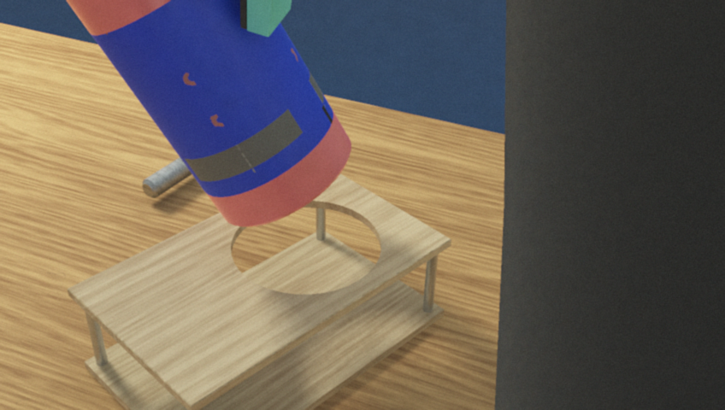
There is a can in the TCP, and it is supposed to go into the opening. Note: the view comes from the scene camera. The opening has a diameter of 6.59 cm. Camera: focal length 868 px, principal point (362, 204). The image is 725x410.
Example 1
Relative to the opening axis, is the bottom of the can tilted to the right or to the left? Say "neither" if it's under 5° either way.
right

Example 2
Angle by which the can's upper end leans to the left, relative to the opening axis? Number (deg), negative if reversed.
+28
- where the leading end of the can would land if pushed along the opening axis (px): (290, 235)
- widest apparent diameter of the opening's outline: 150 px
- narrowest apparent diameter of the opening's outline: 93 px
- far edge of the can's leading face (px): (291, 148)
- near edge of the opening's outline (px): (308, 294)

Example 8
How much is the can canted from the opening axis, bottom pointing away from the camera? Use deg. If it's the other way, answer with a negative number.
-6

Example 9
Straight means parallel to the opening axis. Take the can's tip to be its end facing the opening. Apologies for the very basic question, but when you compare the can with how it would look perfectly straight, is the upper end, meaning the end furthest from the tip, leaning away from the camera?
Yes
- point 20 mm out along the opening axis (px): (305, 207)
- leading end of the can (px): (288, 180)
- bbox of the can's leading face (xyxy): [229, 137, 349, 226]
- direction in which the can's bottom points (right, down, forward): [0.46, 0.75, 0.47]
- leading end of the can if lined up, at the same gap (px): (305, 188)
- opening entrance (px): (306, 244)

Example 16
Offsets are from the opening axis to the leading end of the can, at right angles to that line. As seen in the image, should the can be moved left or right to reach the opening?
Right

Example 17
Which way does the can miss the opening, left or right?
left

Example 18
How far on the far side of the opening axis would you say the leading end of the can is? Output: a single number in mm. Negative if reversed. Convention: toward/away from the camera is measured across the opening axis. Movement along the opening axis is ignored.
+6.6
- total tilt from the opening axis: 29°
